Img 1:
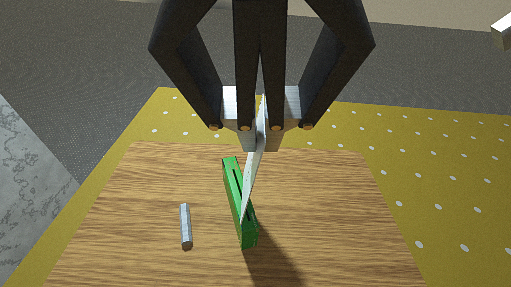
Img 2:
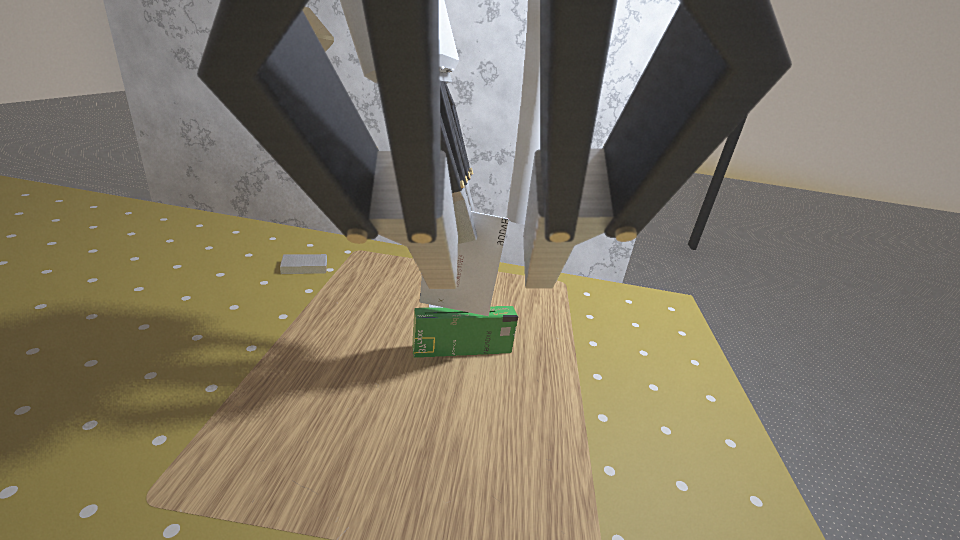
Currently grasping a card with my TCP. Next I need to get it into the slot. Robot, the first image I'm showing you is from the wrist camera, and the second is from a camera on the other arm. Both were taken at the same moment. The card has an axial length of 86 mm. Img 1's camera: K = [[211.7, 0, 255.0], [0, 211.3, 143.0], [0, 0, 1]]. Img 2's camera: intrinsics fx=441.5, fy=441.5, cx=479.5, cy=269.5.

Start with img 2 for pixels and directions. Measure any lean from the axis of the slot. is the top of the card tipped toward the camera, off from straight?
yes

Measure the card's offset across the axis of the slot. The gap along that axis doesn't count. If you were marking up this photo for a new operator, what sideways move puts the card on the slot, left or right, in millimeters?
Right, 5.5 mm

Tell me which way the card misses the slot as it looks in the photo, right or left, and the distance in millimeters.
Left, 5.5 millimeters

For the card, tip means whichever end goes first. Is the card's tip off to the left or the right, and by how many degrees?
The left, 2°

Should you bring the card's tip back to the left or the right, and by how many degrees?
The right, 2°

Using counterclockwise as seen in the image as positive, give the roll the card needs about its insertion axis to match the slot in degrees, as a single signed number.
19

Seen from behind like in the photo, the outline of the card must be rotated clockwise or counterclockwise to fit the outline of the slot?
counterclockwise

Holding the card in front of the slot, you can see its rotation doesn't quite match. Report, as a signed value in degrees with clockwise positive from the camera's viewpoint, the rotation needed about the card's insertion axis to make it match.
-19 degrees

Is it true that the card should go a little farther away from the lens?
Yes

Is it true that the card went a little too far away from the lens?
No

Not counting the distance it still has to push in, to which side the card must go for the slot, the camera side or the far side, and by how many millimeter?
To the far side, 1.4 mm.
